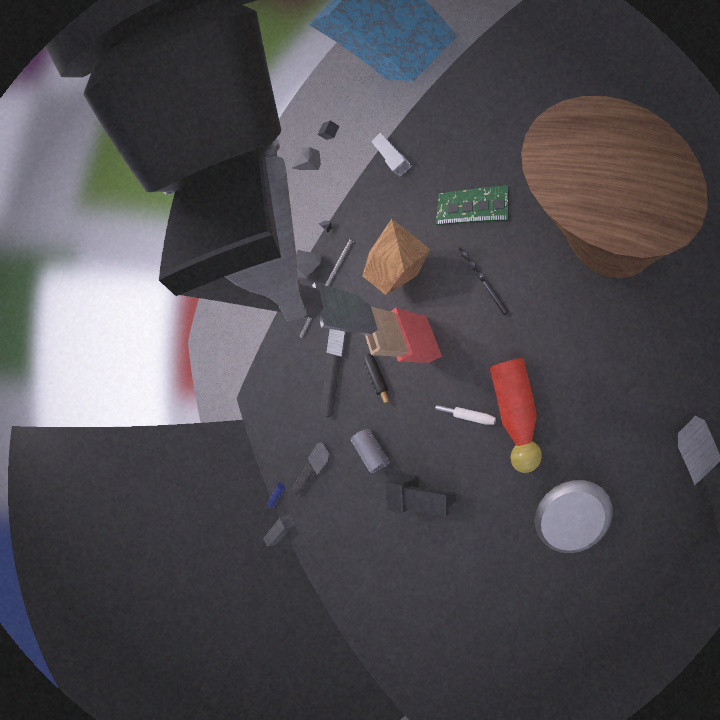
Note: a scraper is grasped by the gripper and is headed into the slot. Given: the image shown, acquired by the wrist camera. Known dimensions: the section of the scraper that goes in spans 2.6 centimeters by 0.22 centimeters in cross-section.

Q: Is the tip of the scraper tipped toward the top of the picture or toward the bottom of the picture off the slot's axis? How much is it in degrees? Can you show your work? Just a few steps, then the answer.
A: Tip at (373, 317)
50 mm back along its center line: (303, 300)
If it were straight, that would be at (303, 304)
The difference has a component of 3.9 px toward the top of the picture
At about 2.07 px/mm, that's 3.9 / 2.07 = 1.9 mm
Its tail end leans asin(1.9 / 50) = 2° that way, so its tip points toward the bottom of the picture
Answer: down, 2 deg
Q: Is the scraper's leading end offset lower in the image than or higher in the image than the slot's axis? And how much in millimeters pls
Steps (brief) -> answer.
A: Tip at (373, 317), slot at (368, 329)
Gap along the axis ≈ 7.0 mm
Pushed straight in, it lands at (381, 319)
Its miss has a component of 12.4 px toward the top of the picture
Scale that way ≈ 1.58 px/mm
Offset = 12.4 / 1.58 = 7.8 mm
Answer: higher, 7.8 mm
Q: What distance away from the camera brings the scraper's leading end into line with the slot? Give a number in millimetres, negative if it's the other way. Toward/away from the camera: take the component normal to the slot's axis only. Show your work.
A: Tip at (373, 317), slot at (368, 329)
Gap along the axis ≈ 7.0 mm
Pushed straight in, it lands at (381, 319)
Its miss has a component of 10.7 px nearer to the camera
Scale that way ≈ 1.17 px/mm
Offset = 10.7 / 1.17 = 9.1 mm
Answer: 9.1
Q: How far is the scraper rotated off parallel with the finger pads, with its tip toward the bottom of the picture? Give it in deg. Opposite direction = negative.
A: 4
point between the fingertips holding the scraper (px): (293, 301)
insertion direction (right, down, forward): [0.70, 0.02, 0.72]
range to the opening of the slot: 17.9 cm
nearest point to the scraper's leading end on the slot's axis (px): (360, 328)
